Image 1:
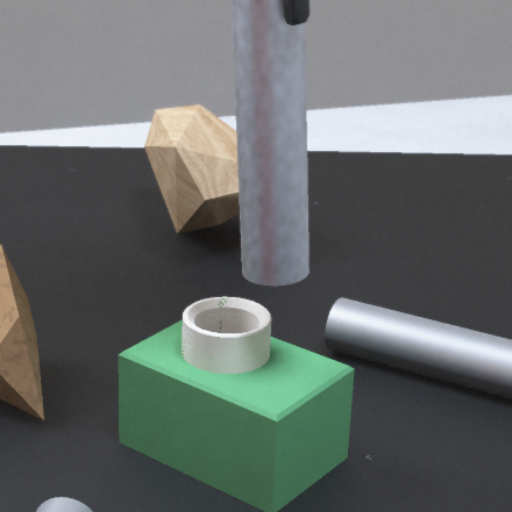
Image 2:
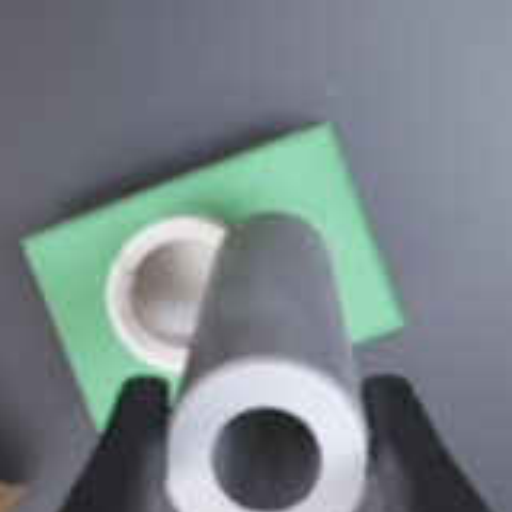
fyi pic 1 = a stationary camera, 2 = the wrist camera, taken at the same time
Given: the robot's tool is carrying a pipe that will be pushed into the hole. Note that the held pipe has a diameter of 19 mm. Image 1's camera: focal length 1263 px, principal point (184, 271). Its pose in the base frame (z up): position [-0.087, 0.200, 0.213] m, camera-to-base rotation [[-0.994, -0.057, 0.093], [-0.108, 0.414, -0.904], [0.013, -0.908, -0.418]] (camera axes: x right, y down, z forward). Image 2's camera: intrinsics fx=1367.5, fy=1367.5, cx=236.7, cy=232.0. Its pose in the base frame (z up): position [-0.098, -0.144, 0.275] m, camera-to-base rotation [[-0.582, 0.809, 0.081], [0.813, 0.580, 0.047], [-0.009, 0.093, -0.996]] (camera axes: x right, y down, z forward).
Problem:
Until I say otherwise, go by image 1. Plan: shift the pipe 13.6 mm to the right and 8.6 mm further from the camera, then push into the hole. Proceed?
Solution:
No. That move goes the wrong way. Tilt the pipe's back end 4° to the right, pivoting on its tip. Shift the pipe 13.6 mm to the left and 8.6 mm further from the camera. Then slide it straight in.
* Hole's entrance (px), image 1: (227, 315)
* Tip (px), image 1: (275, 271)
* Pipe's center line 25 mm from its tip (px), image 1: (273, 189)
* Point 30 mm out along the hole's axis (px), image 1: (229, 222)
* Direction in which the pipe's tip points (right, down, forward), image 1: [0.06, 0.90, 0.43]
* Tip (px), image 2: (272, 270)
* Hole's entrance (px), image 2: (184, 295)
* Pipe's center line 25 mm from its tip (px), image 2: (271, 304)
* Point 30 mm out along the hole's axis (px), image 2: (174, 323)
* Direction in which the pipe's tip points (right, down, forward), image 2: [0.03, -0.16, 0.99]
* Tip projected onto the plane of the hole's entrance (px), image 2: (270, 256)
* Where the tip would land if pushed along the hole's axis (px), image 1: (272, 330)
